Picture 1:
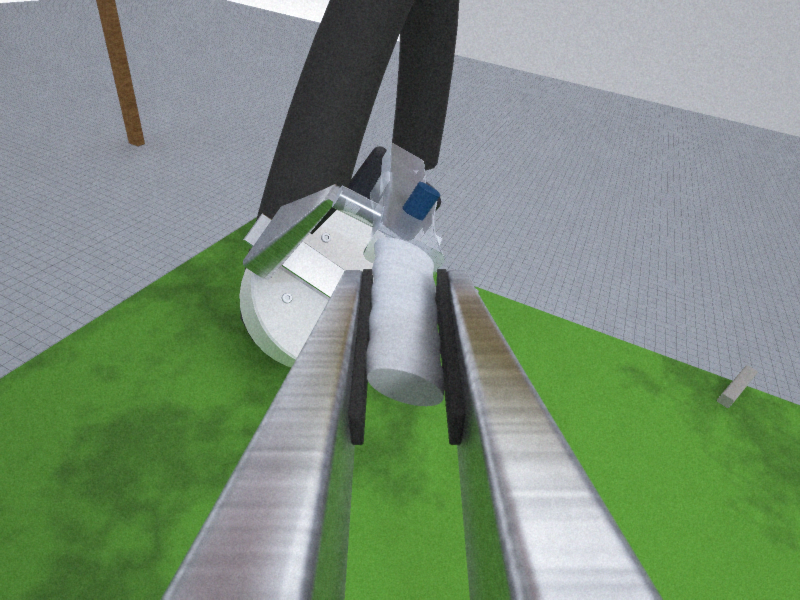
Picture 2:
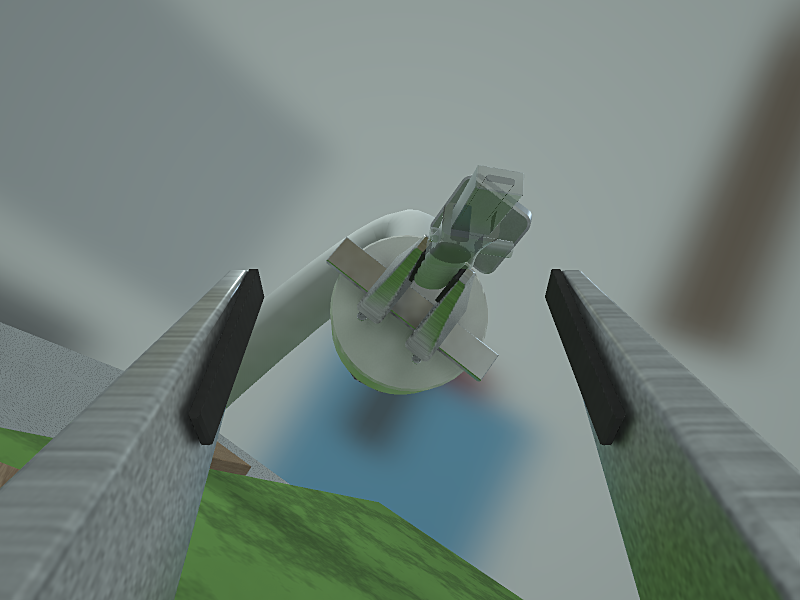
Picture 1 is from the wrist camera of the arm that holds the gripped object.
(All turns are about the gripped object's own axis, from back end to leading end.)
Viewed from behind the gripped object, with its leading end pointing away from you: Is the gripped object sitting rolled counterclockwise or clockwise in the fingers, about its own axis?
Clockwise
